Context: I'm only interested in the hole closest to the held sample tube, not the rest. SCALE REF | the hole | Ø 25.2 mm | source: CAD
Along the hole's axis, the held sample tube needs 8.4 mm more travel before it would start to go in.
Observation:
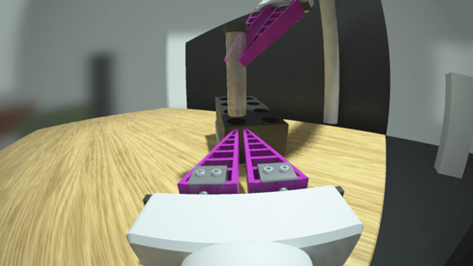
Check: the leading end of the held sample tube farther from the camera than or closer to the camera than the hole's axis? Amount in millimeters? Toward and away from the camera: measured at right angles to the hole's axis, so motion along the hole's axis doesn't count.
Hard to tell from this view: probably between 14.0 mm closer and 3.0 mm farther. I'd look again from closer, or from another side.
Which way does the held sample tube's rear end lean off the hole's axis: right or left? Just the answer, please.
Left
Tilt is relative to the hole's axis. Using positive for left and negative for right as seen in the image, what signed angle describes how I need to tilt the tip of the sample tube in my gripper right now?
2°
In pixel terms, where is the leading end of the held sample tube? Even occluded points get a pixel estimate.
(237, 114)
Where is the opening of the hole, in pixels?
(236, 121)
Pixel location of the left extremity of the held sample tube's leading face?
(229, 115)
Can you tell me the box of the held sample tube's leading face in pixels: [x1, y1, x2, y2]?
[229, 112, 245, 117]
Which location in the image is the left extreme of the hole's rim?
(226, 121)
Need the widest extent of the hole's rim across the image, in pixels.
20
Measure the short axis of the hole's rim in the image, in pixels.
7
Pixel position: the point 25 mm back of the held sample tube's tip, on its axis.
(236, 95)
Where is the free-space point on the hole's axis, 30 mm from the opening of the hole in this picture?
(237, 97)
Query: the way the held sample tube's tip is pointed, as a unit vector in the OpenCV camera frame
[0.02, 0.92, 0.39]
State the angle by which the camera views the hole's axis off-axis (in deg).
71
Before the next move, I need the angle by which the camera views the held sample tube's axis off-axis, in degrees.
73
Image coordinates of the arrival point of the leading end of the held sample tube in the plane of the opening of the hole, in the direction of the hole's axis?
(237, 121)
